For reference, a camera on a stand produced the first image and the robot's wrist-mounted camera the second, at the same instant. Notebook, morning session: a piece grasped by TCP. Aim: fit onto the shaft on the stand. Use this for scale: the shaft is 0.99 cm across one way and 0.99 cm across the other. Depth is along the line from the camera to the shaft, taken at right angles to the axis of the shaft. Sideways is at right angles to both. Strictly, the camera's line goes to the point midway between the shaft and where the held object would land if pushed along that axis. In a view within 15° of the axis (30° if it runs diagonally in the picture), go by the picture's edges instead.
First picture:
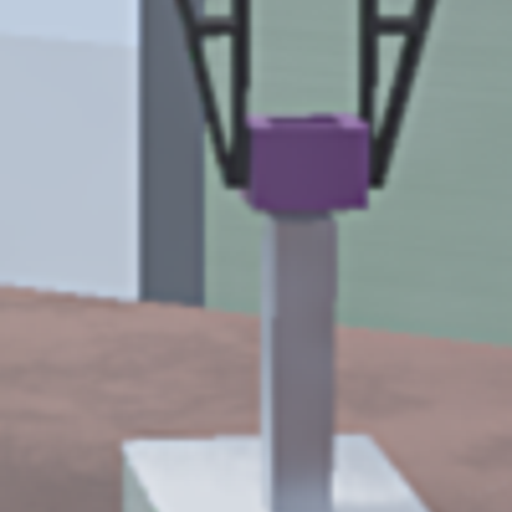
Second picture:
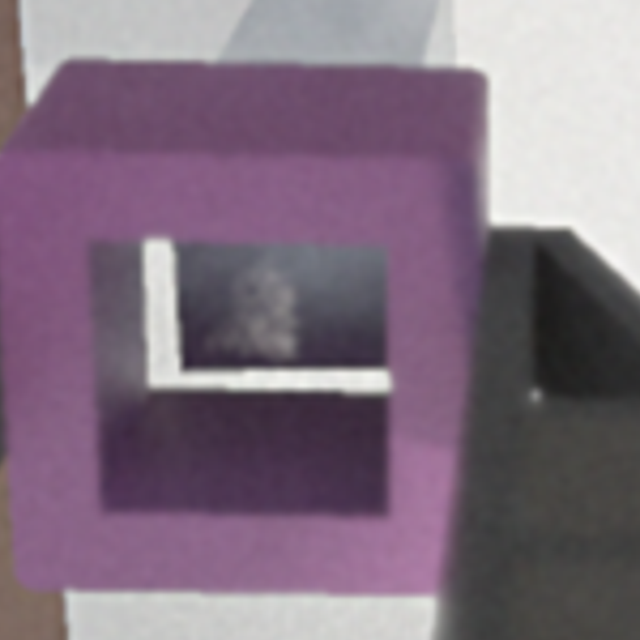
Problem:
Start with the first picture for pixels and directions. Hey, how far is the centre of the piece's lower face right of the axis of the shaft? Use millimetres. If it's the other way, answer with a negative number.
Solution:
0.4

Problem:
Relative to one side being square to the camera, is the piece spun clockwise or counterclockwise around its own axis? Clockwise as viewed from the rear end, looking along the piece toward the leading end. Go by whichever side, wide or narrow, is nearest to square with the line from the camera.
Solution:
counterclockwise

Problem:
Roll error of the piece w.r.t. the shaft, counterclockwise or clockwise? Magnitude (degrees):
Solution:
clockwise, 2°

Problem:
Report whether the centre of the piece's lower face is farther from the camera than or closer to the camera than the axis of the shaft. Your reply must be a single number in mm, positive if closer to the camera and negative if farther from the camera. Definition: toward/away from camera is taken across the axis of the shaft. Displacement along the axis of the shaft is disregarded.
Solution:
0.2

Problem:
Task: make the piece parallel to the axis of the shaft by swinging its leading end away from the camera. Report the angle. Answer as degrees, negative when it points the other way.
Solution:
3
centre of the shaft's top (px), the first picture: (300, 215)
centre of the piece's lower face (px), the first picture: (302, 204)
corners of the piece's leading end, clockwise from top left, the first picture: (237, 197), (350, 195), (368, 211), (253, 212)
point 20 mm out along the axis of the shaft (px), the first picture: (301, 84)
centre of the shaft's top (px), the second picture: (290, 260)
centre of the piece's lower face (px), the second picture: (277, 266)
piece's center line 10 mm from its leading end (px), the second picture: (249, 355)
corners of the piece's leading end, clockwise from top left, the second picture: (53, 55), (492, 65), (488, 464), (74, 456)
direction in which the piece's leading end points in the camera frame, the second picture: [-0.02, -0.36, 0.93]
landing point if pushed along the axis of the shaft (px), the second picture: (282, 253)
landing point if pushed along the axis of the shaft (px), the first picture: (302, 215)

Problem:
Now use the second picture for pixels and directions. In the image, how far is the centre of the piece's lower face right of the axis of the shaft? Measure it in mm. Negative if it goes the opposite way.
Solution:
-0.4
